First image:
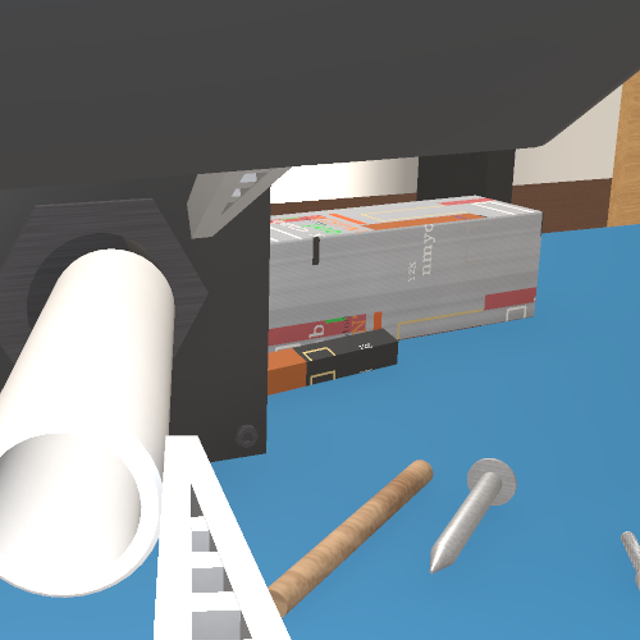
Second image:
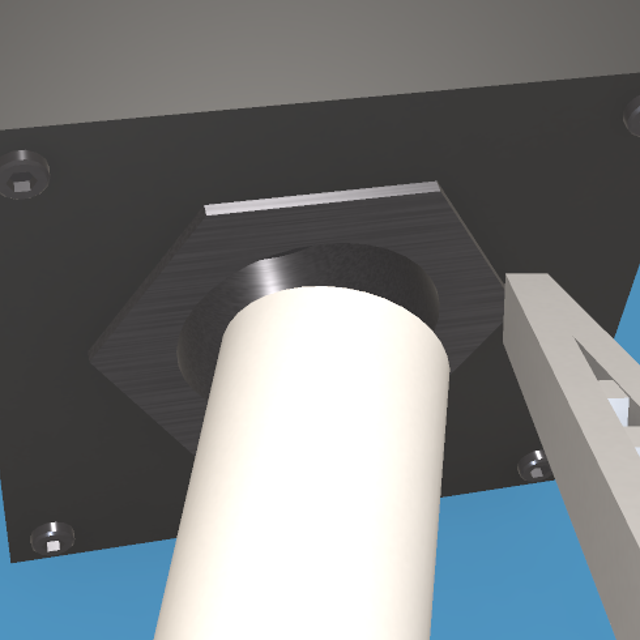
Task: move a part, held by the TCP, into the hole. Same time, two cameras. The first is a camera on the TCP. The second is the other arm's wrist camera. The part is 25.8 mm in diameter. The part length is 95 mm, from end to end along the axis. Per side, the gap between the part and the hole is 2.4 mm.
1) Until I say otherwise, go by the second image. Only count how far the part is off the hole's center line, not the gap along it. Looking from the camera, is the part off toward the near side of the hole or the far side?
Far side

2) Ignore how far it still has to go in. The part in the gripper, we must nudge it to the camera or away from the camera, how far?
To the camera, 1 mm.

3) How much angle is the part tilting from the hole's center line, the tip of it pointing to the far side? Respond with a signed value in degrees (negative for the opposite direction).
6

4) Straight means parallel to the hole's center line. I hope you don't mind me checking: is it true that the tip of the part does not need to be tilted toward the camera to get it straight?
No

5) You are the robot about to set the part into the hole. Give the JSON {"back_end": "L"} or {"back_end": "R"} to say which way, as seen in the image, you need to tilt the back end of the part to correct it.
{"back_end": "R"}

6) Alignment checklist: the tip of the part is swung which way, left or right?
right

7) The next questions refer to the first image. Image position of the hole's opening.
(98, 303)

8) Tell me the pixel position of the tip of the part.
(112, 309)

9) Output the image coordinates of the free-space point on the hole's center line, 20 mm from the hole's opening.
(125, 330)

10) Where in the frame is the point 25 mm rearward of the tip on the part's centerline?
(103, 344)

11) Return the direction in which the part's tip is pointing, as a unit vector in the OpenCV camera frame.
[-0.05, -0.27, 0.96]

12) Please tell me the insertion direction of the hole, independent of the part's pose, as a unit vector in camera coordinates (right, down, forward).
[-0.38, -0.27, 0.88]

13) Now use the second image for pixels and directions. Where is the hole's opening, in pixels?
(310, 334)

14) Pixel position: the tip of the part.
(334, 365)

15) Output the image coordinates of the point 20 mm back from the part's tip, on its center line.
(311, 517)

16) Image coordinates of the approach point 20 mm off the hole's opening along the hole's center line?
(350, 484)

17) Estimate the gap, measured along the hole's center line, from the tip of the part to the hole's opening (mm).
5

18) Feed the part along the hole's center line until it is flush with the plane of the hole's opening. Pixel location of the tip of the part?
(325, 333)

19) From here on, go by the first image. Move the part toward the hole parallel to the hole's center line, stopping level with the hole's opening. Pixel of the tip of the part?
(107, 303)

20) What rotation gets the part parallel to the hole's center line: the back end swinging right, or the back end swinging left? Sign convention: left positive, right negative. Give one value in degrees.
-20
